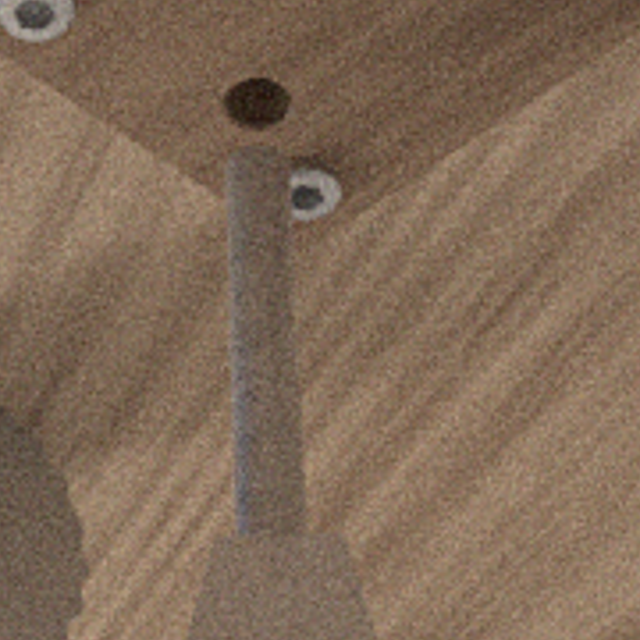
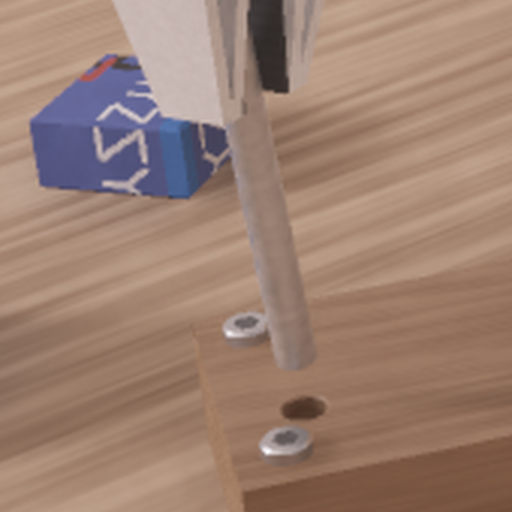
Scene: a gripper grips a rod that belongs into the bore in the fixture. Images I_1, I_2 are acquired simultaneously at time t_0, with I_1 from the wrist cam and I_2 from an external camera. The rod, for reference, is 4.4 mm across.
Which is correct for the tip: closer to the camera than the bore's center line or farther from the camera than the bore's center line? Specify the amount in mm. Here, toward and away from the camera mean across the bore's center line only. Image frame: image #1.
0.0 mm
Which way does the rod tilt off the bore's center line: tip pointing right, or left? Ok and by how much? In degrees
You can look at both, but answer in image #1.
Left, 1°
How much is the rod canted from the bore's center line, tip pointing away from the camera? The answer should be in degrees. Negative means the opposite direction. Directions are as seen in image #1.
-7
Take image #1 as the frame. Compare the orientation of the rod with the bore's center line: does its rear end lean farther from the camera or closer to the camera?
Farther
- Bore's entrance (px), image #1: (258,105)
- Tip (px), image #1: (257,161)
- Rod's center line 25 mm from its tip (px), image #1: (269,491)
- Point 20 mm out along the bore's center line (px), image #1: (262,325)
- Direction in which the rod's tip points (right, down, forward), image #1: [-0.04, -0.87, 0.49]
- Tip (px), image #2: (297,359)
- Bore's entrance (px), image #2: (304,407)
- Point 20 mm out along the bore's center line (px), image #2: (281,234)
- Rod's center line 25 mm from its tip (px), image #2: (253,152)
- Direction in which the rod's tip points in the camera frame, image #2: [0.15, 0.88, 0.45]
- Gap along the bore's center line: 5.6 mm
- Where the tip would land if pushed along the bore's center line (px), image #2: (303,407)
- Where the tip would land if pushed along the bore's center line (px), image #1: (256,105)
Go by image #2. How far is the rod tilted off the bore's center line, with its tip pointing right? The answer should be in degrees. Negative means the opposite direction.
4
